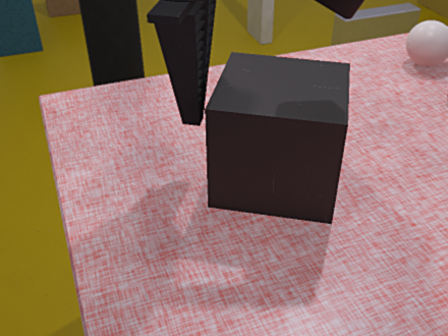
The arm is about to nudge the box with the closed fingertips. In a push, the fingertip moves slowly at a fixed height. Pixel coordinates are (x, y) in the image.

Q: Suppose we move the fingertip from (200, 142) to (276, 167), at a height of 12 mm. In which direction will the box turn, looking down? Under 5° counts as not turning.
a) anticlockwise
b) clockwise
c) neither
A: c
